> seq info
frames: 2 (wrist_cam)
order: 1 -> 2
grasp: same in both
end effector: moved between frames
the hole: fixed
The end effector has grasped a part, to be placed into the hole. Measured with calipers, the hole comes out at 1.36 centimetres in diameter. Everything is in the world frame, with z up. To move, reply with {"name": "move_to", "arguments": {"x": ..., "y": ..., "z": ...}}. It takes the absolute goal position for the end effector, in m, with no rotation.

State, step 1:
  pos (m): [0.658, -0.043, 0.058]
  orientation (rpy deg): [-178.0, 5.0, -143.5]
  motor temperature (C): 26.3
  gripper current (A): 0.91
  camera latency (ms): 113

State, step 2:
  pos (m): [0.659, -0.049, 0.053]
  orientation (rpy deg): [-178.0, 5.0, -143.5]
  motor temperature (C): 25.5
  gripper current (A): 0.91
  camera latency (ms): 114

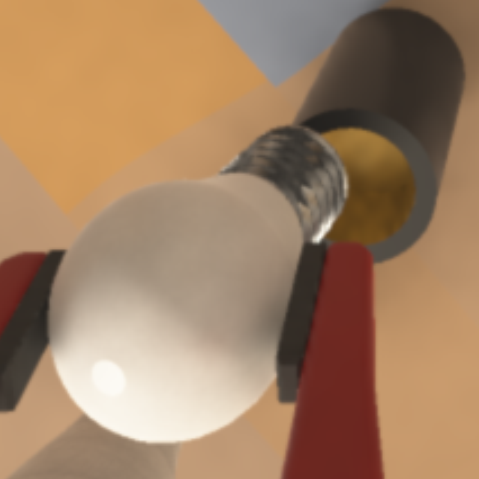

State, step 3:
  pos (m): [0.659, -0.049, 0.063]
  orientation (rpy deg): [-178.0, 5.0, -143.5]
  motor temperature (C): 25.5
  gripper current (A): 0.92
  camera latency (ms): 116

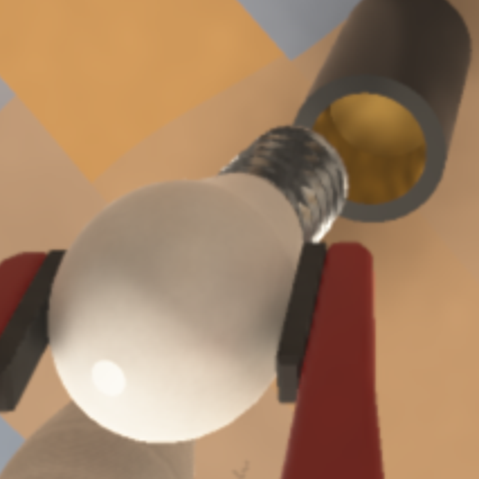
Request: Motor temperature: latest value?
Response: 25.5 C
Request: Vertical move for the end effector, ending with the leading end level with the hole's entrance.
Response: {"name": "move_to", "arguments": {"x": 0.659, "y": -0.049, "z": 0.051}}
